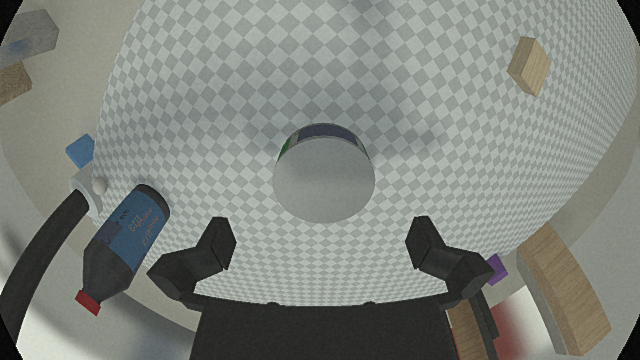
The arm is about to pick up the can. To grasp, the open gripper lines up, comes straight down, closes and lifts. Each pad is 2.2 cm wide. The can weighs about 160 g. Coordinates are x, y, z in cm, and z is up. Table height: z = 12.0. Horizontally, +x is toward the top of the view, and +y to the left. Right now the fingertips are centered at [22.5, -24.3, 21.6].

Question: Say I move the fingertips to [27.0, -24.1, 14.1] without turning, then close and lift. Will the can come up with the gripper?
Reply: No.
